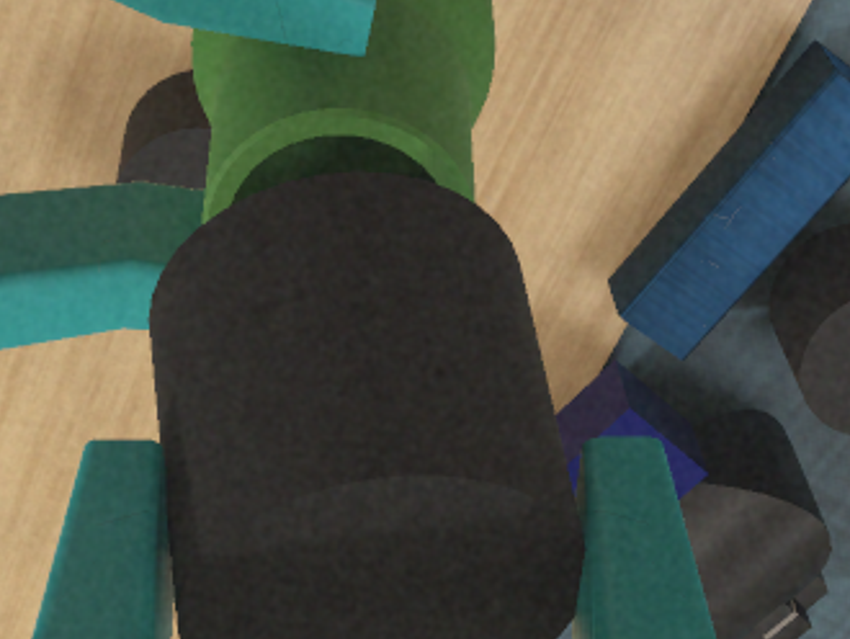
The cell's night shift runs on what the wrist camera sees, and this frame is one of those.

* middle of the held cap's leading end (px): [335, 311]
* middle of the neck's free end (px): [339, 235]
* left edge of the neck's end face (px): [207, 233]
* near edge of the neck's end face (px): [341, 116]
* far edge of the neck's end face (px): [336, 343]
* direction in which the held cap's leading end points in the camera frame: [-0.11, -0.85, 0.52]
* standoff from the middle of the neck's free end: 13.1 mm
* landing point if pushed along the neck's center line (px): [338, 209]
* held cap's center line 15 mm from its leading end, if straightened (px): [332, 443]
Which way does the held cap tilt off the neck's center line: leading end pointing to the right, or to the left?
left
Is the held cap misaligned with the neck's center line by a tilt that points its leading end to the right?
no
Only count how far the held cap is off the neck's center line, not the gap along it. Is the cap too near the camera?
Yes
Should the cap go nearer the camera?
No
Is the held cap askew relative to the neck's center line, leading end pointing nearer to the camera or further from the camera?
nearer
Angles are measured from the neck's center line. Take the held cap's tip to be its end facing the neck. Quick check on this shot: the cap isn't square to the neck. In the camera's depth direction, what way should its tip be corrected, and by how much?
Away from the camera, 11°
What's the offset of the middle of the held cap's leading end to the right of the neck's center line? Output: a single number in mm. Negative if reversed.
-0.1
